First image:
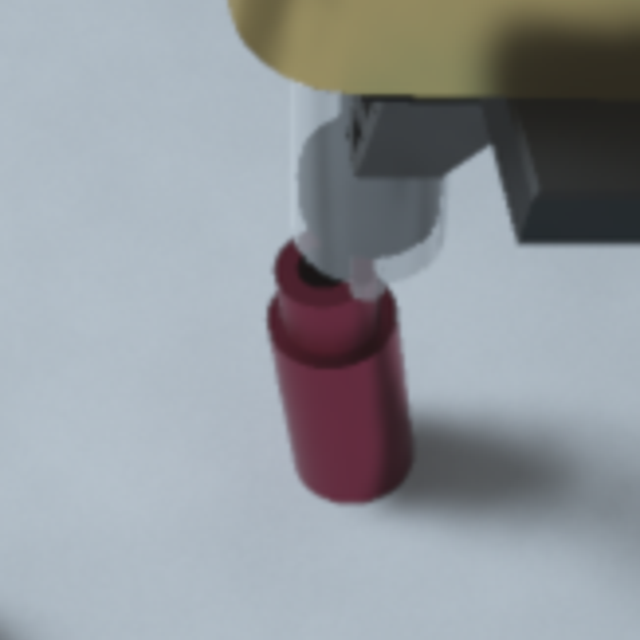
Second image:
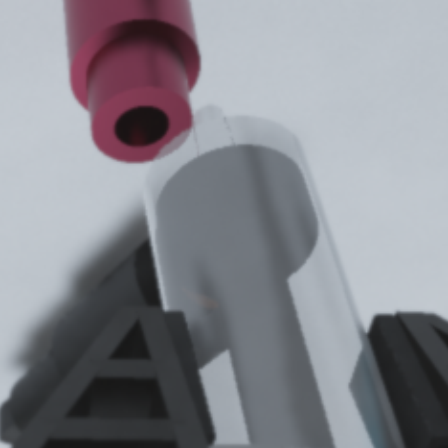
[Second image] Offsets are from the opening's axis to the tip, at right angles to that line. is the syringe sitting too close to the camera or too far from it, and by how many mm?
too close to the camera, 2.0 mm
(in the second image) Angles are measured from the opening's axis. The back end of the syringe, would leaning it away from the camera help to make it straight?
Yes
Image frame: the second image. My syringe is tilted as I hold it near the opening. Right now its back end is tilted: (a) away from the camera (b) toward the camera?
b
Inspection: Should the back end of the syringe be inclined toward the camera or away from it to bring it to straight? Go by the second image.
The back end should be inclined 6° away from the camera.
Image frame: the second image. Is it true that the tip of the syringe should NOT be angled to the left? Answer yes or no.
yes
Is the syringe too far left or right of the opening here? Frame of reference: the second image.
right
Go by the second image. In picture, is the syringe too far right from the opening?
Yes
